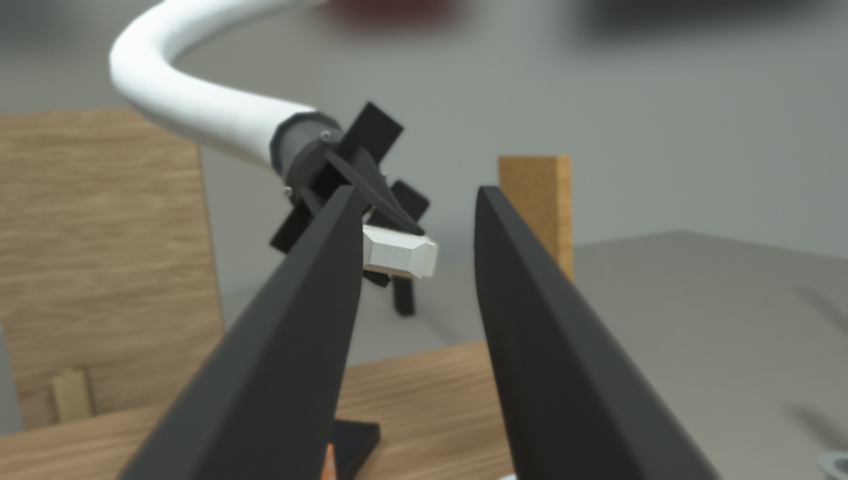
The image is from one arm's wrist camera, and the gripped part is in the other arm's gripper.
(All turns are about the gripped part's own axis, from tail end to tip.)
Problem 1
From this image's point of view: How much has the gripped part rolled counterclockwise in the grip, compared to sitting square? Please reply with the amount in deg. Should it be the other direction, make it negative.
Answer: 25
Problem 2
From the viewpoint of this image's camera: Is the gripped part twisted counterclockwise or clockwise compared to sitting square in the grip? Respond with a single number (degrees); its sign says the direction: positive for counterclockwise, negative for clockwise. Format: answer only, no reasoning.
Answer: 25
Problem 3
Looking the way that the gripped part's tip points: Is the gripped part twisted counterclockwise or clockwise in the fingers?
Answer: Clockwise
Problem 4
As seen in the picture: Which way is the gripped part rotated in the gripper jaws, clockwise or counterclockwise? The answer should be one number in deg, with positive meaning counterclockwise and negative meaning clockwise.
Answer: 25
